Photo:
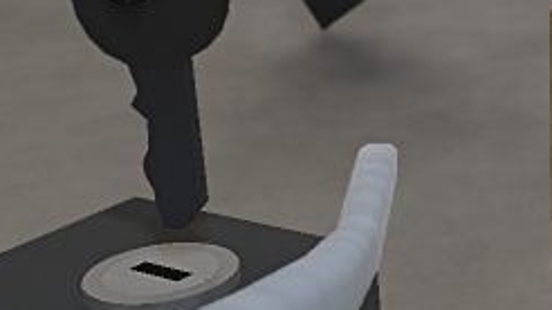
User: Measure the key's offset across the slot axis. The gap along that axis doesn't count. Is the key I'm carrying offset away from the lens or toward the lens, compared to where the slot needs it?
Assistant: It's offset away from the lens.
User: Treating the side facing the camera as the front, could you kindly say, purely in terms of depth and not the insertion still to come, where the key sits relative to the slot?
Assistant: Behind it
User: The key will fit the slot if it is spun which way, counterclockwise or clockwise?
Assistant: clockwise
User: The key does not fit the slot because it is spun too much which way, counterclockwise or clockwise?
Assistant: counterclockwise
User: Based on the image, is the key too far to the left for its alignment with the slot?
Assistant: No
